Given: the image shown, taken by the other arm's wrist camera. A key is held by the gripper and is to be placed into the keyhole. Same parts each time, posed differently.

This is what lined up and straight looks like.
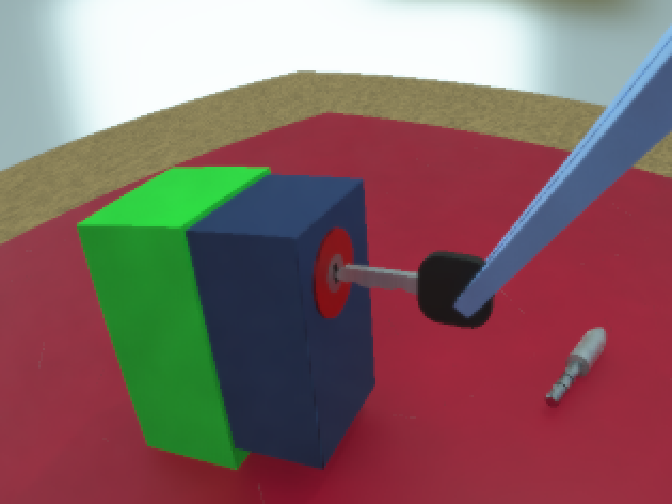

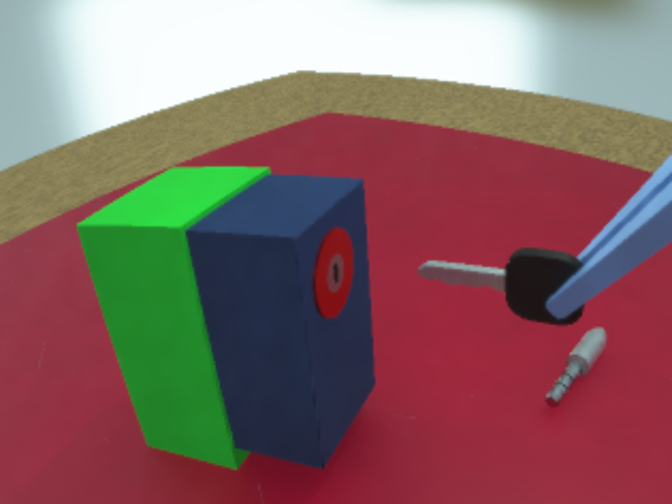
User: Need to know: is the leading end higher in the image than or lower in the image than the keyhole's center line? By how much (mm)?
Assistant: higher, 4.1 mm

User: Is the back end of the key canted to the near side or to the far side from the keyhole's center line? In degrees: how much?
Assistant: near side, 5°

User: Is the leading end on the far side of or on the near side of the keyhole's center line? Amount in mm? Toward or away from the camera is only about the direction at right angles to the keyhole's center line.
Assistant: near side, 2.1 mm

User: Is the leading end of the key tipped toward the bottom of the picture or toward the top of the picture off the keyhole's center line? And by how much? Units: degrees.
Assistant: down, 1°
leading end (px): [419, 270]
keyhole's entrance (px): [335, 273]

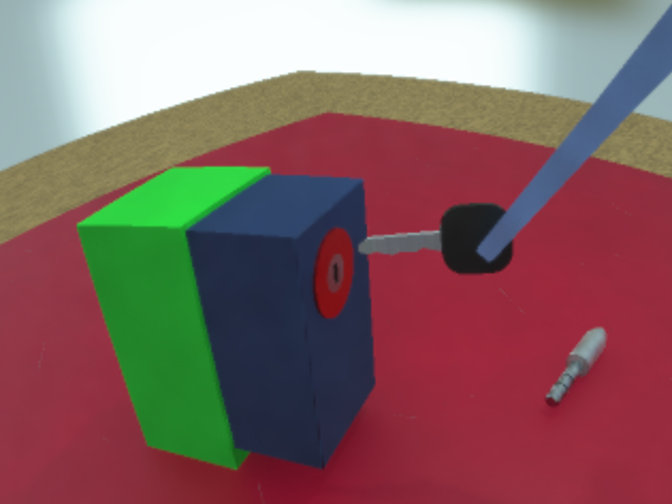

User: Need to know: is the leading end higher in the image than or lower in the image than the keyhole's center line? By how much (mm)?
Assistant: higher, 8.7 mm

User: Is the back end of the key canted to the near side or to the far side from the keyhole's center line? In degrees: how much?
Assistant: far side, 13°

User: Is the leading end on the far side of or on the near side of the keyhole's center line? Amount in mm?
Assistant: far side, 8.2 mm

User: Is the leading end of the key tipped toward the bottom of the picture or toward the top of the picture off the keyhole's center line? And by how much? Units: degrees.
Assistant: down, 12°
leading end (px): [359, 248]
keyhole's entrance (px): [335, 273]

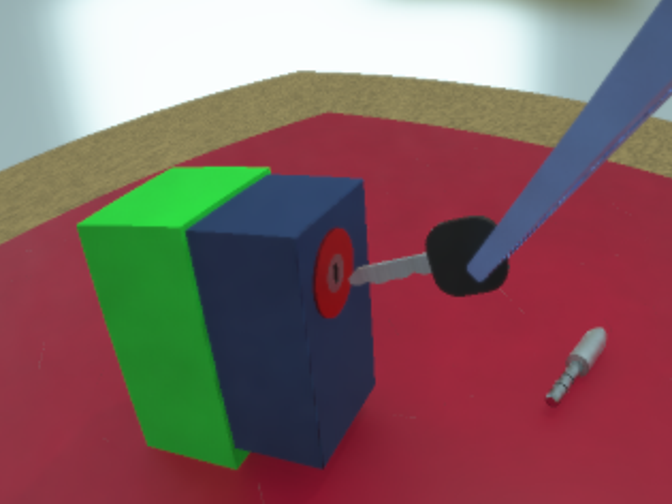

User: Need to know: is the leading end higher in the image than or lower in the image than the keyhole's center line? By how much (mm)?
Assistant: lower, 1.4 mm

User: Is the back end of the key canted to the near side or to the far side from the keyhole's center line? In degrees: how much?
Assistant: near side, 3°

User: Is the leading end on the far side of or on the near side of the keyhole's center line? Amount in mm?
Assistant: far side, 0.6 mm

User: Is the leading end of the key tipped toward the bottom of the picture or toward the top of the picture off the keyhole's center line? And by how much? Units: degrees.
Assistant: down, 18°
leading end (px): [350, 280]
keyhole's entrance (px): [335, 273]

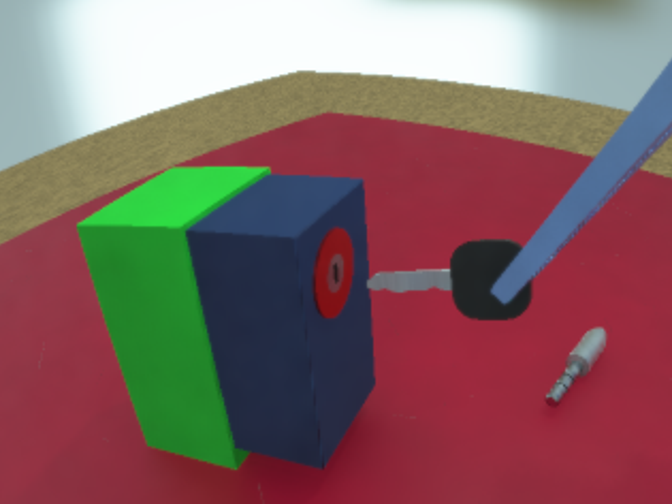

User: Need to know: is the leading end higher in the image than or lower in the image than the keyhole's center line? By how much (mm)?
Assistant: lower, 1.9 mm

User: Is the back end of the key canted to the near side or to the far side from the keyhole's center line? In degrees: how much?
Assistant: near side, 5°

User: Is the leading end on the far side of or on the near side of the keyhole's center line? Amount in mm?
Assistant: near side, 2.4 mm

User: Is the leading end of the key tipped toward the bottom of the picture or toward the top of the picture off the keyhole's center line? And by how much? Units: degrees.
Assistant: down, 10°
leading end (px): [369, 283]
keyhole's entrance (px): [335, 273]

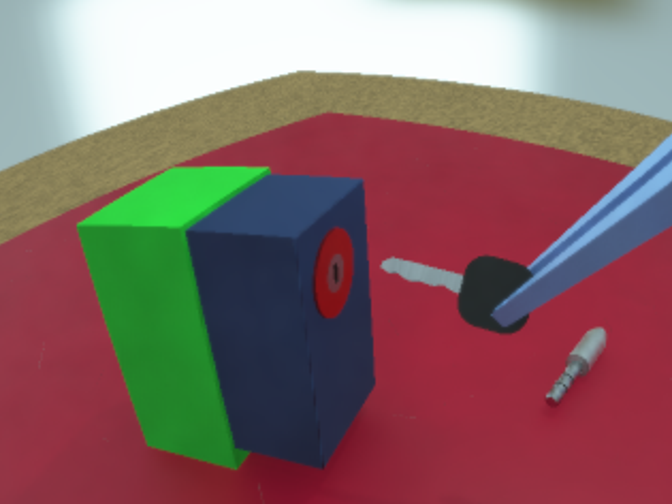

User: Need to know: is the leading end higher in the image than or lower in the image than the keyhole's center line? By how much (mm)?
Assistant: higher, 4.5 mm

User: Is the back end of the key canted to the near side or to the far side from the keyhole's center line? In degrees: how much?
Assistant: far side, 3°

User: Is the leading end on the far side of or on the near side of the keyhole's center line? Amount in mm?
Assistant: far side, 9.7 mm

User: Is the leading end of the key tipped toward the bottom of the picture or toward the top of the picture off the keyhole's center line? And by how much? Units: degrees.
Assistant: up, 6°
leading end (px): [382, 264]
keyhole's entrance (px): [335, 273]

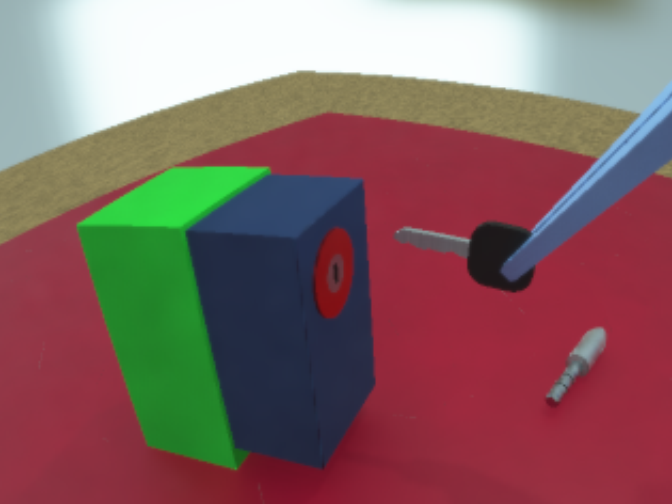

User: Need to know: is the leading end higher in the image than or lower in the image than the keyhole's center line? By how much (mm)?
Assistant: higher, 14.6 mm

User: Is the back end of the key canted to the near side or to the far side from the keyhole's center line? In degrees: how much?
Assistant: far side, 2°

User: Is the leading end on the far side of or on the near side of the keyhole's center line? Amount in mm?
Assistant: far side, 25.8 mm

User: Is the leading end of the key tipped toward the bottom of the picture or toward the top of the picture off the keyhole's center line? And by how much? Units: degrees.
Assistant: up, 4°
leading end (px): [395, 234]
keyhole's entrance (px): [335, 273]
